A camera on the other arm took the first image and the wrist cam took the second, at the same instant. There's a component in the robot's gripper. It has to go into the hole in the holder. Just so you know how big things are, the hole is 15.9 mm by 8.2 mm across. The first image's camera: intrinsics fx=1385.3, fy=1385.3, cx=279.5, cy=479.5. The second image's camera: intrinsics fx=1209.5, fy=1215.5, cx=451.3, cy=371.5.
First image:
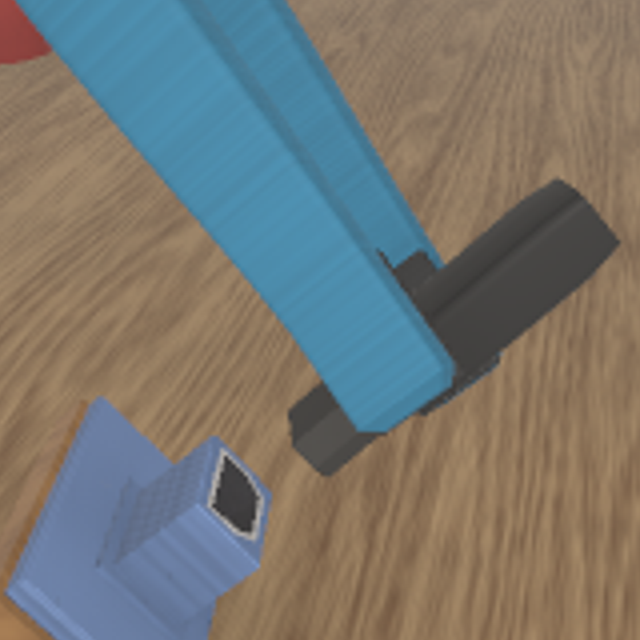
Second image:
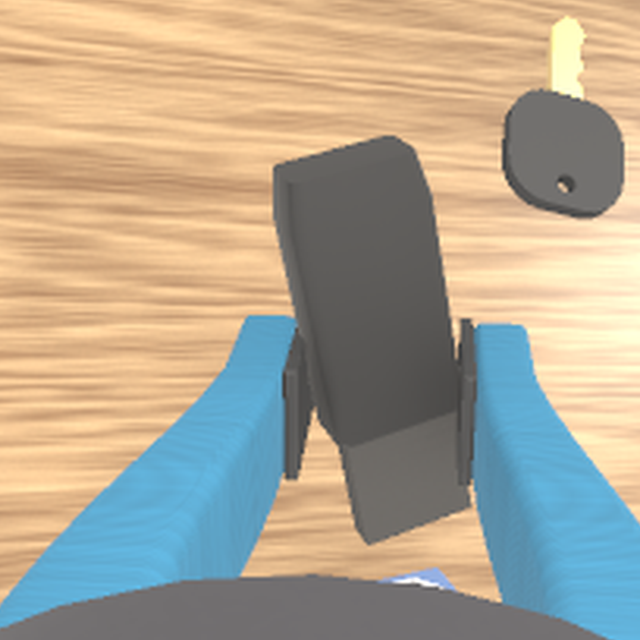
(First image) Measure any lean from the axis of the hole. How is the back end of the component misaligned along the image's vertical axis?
Tilted up

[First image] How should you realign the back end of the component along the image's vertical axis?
Tilt it down

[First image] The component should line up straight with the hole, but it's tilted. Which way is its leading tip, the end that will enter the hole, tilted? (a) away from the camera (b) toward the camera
b

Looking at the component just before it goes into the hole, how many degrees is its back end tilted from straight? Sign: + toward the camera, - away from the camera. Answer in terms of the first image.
-10.8°

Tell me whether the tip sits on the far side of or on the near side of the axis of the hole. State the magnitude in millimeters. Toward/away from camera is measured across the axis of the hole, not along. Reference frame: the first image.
2.3 mm to the near side

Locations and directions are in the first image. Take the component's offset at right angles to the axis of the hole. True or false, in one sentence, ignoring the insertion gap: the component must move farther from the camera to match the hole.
True, it must move farther from the camera.
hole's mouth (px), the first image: (237, 497)
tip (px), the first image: (306, 447)
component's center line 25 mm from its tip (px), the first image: (439, 334)
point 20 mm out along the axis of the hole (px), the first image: (338, 423)
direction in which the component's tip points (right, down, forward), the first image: [-0.75, 0.63, 0.21]
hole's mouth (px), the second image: (390, 604)
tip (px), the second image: (409, 513)
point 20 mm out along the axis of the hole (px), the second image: (394, 480)
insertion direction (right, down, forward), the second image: [-0.04, 0.92, 0.39]
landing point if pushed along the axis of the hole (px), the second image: (406, 604)
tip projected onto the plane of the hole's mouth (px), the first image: (232, 502)

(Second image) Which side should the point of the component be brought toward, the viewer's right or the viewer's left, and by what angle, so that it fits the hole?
The viewer's left, 10.5°

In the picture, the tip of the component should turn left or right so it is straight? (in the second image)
left
